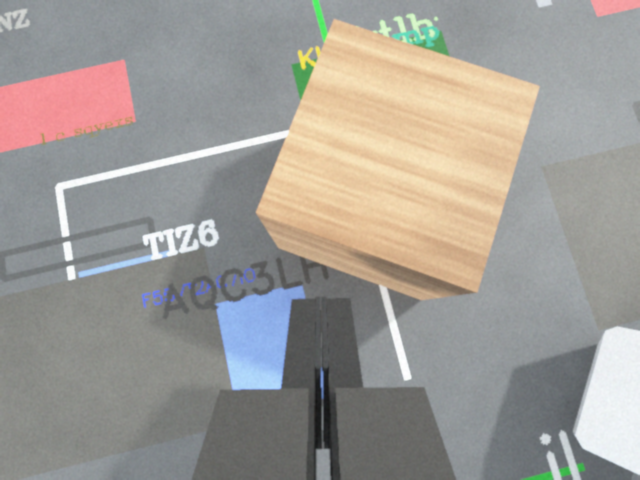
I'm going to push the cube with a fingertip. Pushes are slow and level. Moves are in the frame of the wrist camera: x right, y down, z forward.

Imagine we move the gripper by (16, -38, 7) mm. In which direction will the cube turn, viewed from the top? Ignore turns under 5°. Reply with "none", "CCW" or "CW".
none
